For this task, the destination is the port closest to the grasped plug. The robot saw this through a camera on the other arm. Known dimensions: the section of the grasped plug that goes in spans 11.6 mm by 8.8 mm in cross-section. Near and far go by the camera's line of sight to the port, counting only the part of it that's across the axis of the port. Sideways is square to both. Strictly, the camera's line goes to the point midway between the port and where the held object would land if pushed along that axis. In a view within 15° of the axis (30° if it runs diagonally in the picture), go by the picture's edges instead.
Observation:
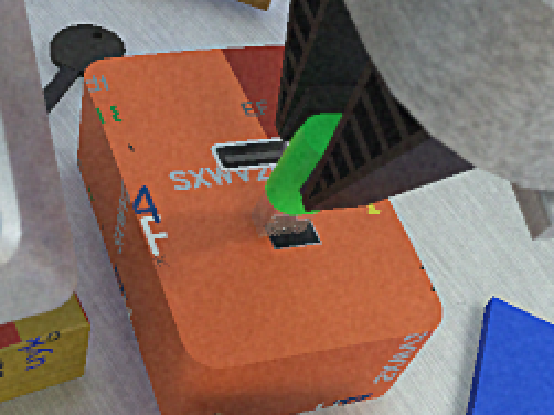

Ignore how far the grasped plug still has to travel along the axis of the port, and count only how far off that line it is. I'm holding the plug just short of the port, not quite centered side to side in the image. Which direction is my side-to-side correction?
Rightward.
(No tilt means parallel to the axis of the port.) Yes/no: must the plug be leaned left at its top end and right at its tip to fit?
yes
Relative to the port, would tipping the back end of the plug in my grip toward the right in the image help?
No
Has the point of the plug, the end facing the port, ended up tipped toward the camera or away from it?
Away from it
